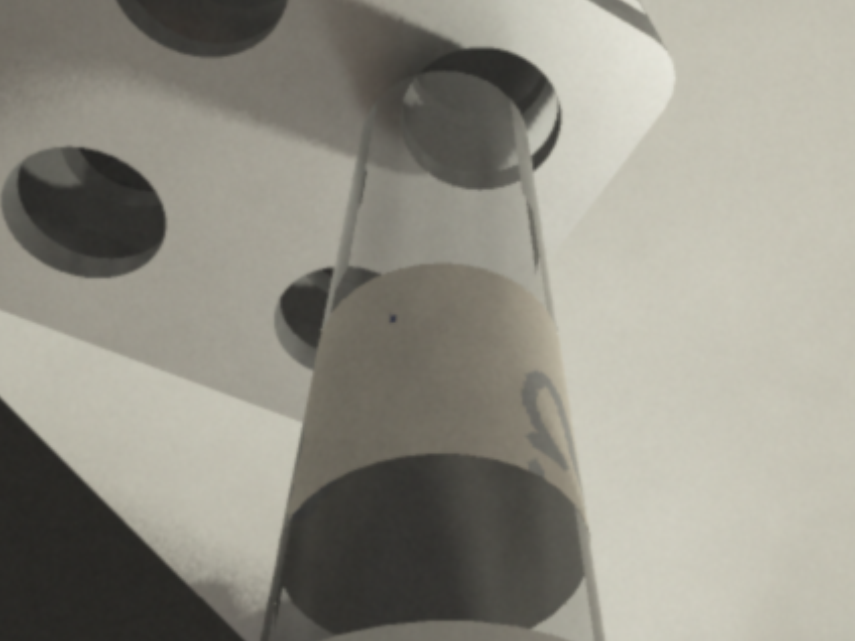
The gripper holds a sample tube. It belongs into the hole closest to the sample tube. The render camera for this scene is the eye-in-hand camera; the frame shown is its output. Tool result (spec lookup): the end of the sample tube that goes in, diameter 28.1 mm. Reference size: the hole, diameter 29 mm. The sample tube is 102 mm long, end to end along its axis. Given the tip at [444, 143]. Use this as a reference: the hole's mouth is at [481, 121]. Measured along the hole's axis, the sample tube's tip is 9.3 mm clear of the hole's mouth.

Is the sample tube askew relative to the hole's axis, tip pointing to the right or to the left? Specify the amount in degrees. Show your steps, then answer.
Tip at [444, 143]
50 mm back along its center line: [440, 356]
If it were straight, that would be at [436, 350]
The difference has a component of 3.5 px to the right
At about 8.59 px/mm, that's 3.5 / 8.59 = 0.4 mm
Its tail end leans asin(0.4 / 50) = 0° that way
Final answer: 0°

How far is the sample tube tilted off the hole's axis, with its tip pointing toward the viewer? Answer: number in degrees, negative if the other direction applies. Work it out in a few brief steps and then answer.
Tip at [444, 143]
50 mm back along its center line: [440, 356]
If it were straight, that would be at [436, 350]
The difference has a component of 6.2 px away from the viewer
At about 6.55 px/mm, that's 6.2 / 6.55 = 0.9 mm
Its tail end leans asin(0.9 / 50) = 1° that way, so its tip points toward the viewer
Final answer: 1

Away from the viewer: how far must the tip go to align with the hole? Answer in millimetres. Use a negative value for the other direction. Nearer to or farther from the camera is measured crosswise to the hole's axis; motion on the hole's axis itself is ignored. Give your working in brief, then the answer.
Tip at [444, 143], hole at [481, 121]
Gap along the axis ≈ 9.3 mm
Pushed straight in, it lands at [445, 118]
Its miss has a component of 3.0 px toward the viewer
Scale that way ≈ 4.95 px/mm
Offset = 3.0 / 4.95 = 0.6 mm
Final answer: 0.6
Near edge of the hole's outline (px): [482, 47]
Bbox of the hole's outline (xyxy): [400, 47, 561, 189]
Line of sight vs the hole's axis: 27°
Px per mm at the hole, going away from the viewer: 4.9
